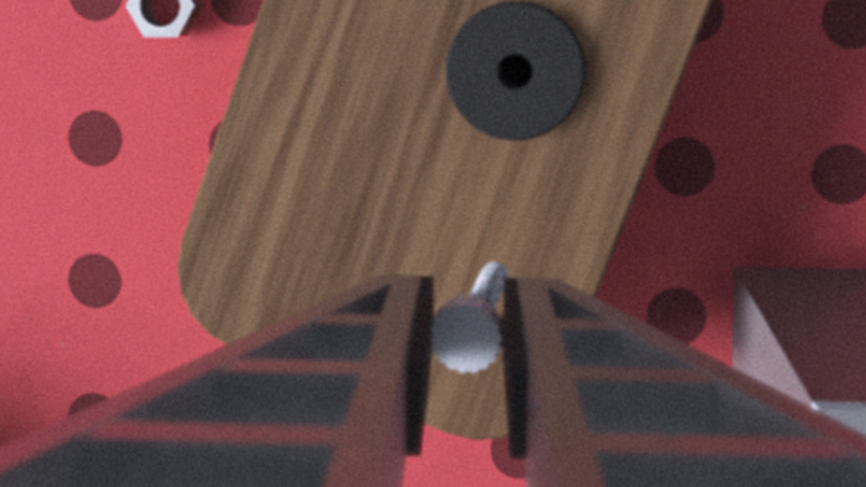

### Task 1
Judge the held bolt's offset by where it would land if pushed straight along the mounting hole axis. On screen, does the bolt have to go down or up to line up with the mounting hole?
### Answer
Up
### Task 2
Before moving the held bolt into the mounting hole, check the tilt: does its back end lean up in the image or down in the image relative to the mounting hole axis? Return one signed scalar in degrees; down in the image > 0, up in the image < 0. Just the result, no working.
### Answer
7.8
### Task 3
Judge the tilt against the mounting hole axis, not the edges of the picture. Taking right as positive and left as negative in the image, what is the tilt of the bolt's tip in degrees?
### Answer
5.6°
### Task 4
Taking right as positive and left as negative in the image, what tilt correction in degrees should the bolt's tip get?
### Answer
-5.6°
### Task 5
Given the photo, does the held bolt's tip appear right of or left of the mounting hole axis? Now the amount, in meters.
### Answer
left, 0.0008 m
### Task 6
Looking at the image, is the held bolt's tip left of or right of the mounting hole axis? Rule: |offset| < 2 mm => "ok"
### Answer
ok
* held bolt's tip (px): [495, 274]
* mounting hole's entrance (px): [514, 71]
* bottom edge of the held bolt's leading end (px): [495, 286]
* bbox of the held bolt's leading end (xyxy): [482, 261, 508, 286]
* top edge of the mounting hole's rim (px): [514, 53]
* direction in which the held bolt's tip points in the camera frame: [0.21, -0.23, 0.95]
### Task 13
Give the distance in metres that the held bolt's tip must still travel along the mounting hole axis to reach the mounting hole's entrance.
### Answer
Unclear from nearly end-on: roughly 0.0130 to 0.0290 m. A look from the side would help.
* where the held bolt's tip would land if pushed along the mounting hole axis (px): [507, 236]
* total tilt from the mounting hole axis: 9.6 degrees
